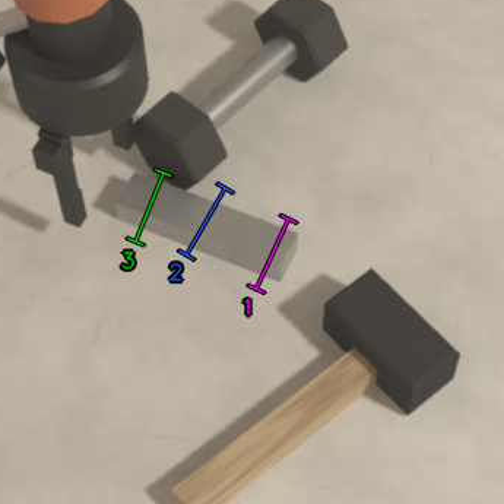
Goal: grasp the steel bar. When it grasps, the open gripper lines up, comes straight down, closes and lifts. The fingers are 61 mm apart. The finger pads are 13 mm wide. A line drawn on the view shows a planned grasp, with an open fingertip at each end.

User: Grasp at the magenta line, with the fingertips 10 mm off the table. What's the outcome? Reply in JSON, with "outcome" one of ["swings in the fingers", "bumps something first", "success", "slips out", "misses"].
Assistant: {"outcome": "swings in the fingers"}
